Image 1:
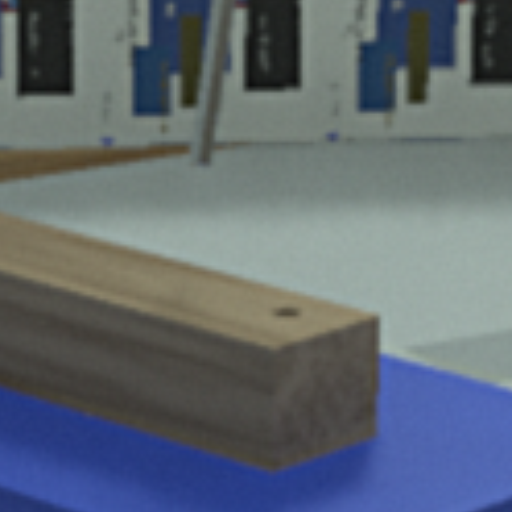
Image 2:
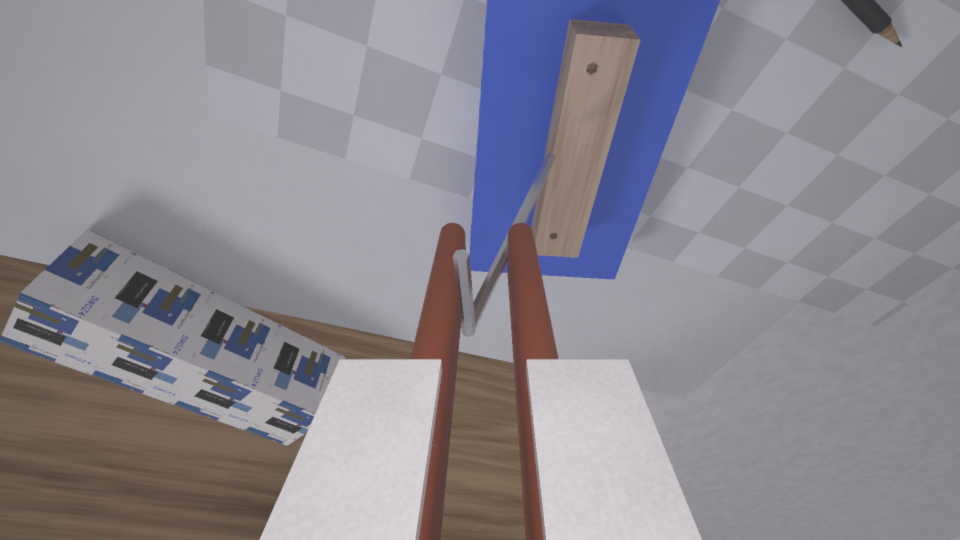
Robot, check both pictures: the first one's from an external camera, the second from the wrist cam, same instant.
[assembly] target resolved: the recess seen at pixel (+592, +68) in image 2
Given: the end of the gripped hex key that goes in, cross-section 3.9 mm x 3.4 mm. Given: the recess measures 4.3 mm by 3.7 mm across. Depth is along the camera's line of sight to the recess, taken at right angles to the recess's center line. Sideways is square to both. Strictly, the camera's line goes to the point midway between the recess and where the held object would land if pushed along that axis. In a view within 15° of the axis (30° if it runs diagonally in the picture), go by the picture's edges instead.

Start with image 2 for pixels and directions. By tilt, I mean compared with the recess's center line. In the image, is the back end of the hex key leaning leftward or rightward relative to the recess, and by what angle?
Leftward, 22°
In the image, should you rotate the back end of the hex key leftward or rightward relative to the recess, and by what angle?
Rightward, 22°
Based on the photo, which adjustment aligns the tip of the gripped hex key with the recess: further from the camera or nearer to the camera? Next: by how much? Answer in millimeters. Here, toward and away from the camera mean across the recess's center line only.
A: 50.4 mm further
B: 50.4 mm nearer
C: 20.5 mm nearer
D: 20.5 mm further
C
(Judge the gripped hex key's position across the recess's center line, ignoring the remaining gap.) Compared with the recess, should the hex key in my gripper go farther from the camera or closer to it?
It should go closer to the camera.
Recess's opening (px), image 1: [285, 311]
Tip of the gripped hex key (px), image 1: [200, 165]
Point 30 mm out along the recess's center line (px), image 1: [288, 111]
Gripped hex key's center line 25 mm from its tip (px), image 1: [224, 2]
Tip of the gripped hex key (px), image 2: [551, 156]
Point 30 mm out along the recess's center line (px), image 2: [608, 102]
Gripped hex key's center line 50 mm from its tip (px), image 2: [509, 243]
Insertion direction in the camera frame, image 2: [0.00, -0.68, 0.74]
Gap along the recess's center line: 14.6 mm
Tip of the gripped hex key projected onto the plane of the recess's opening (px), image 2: [548, 138]
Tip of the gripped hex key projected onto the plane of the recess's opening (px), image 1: [199, 258]
